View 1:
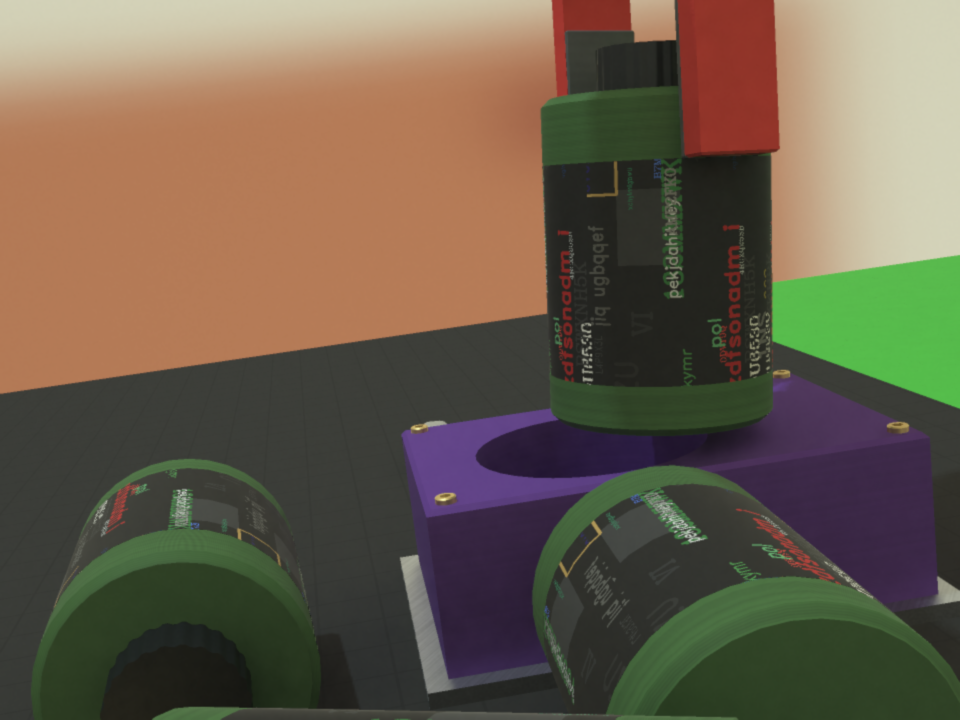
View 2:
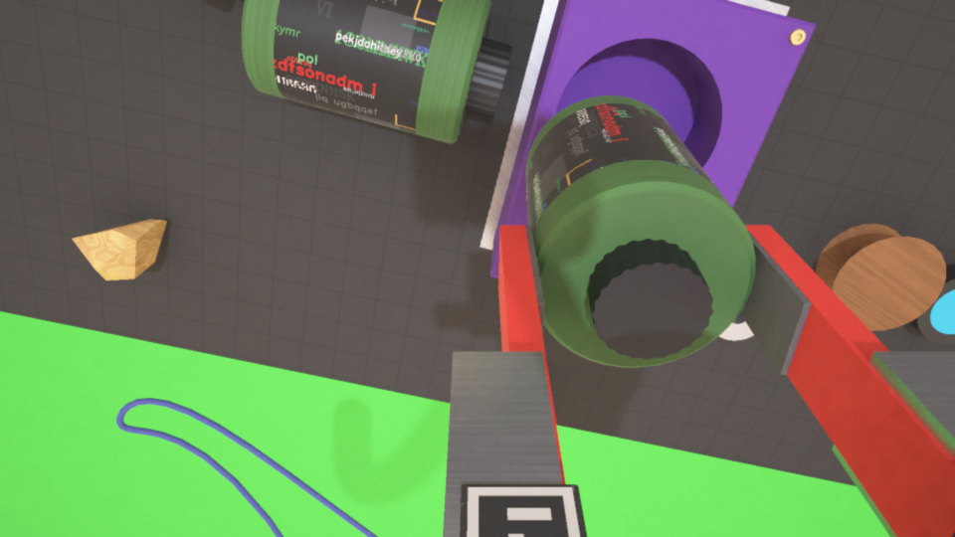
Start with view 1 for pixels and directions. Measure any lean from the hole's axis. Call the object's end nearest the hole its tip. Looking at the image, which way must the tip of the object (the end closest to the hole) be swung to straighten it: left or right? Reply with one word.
right
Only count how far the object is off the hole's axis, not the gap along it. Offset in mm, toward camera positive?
4.8 mm
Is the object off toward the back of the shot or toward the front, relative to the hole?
Toward the front
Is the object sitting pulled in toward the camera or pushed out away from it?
Pulled in toward the camera, 4.8 mm.
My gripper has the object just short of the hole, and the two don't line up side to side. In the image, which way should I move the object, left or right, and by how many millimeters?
Left, 19.5 mm
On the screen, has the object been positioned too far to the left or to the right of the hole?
It has been positioned too far to the right.
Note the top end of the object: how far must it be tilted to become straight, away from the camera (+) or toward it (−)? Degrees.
-3°
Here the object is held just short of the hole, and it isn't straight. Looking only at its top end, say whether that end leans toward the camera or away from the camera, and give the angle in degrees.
Away from the camera, 3°
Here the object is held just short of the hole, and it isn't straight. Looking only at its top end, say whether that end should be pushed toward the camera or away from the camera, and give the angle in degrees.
Toward the camera, 3°
